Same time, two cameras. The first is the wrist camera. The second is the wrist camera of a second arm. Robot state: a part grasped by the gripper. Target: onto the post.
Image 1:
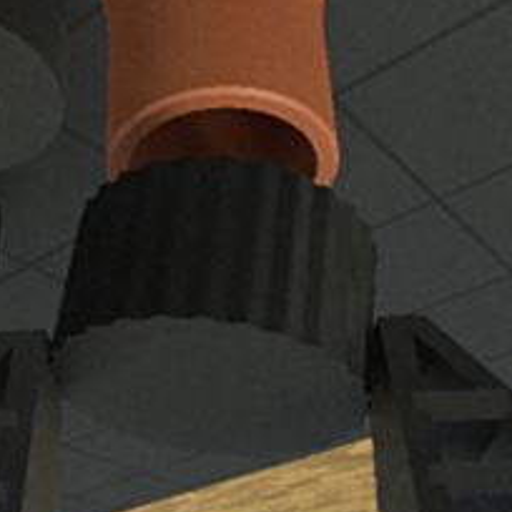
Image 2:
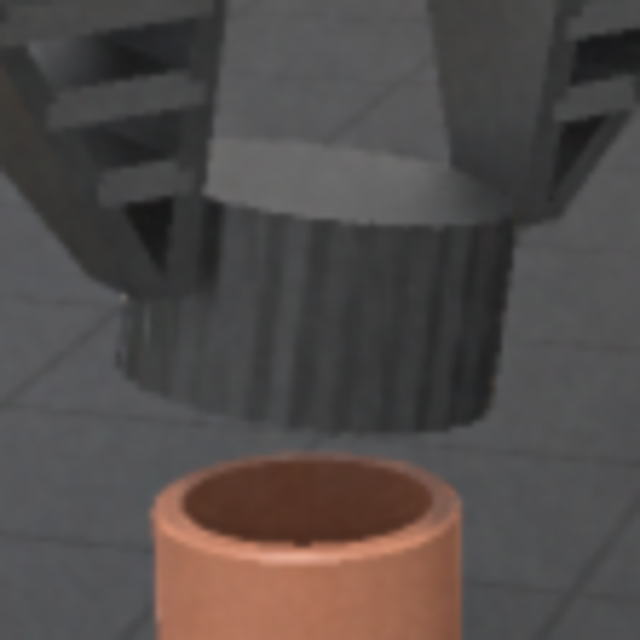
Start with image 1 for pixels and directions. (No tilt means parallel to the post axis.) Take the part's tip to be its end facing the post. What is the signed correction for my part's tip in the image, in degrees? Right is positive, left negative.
-9°

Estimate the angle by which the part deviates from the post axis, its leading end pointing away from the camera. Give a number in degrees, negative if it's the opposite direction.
1
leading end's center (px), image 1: (227, 252)
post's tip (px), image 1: (223, 173)
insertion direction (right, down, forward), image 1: [-0.04, -0.89, 0.46]
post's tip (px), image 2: (306, 501)
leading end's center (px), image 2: (304, 382)
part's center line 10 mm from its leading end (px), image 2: (320, 247)
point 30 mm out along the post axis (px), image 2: (299, 99)
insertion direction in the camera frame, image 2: [0.02, 0.92, 0.40]
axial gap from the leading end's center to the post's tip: 9.2 mm
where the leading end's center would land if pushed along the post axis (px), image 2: (306, 501)
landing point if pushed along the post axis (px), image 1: (223, 173)

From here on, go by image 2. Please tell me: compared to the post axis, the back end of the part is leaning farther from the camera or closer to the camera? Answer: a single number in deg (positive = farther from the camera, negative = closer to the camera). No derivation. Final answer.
4
